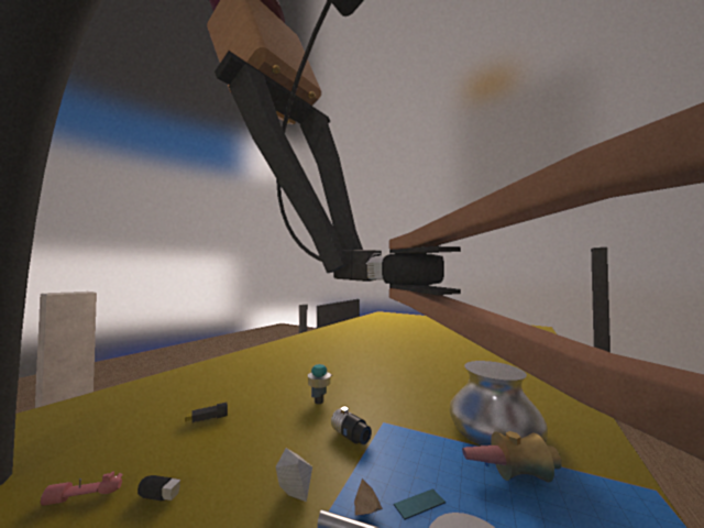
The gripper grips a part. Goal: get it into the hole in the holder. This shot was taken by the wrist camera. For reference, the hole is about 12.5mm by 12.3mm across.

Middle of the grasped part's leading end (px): (372, 268)
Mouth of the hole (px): (375, 265)
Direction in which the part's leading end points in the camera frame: [-0.85, 0.00, 0.53]
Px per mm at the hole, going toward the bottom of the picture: 1.7
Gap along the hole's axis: 1 mm
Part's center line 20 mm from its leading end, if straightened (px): (407, 270)
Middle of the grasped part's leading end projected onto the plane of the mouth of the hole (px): (370, 268)
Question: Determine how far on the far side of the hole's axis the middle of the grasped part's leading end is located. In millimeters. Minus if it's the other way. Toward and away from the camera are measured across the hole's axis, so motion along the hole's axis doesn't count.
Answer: -6
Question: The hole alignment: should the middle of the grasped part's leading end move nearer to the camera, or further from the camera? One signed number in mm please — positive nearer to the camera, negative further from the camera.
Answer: -6
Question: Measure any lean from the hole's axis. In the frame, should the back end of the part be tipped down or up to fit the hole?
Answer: down
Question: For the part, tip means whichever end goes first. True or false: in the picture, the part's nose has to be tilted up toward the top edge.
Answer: True
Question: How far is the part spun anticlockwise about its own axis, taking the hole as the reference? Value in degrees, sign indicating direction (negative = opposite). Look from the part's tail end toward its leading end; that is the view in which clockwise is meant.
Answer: 7
